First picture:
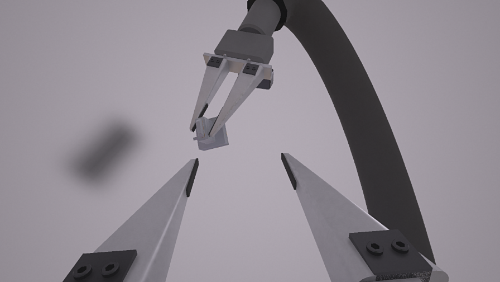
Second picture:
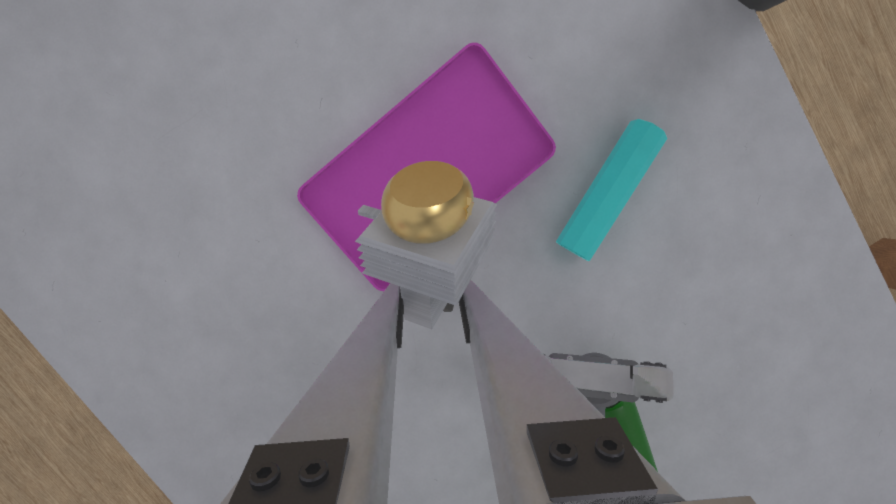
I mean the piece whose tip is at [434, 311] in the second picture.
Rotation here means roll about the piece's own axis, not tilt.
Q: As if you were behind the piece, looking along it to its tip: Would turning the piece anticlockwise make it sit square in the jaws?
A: yes
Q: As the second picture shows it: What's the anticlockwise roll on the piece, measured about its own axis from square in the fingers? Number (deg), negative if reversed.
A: -28
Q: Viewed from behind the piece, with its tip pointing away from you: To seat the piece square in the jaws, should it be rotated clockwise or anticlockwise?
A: anticlockwise
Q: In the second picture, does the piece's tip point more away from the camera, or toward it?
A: away
